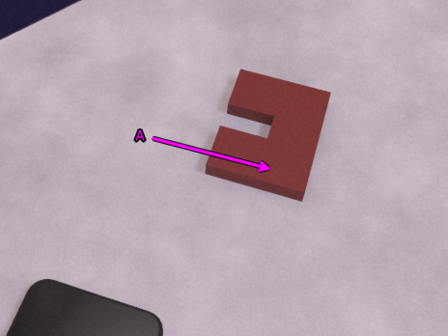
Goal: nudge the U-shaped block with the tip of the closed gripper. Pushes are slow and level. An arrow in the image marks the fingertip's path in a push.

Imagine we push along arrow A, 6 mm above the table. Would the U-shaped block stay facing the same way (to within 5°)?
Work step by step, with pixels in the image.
The push goes from (153, 138) to (267, 168).
In the image, it goes mostly right.
The center of mass is at (272, 132).
The push's line passes below the center of mass.
Pushing right, below the center of mass, turns it counterclockwise.
Answer: No.
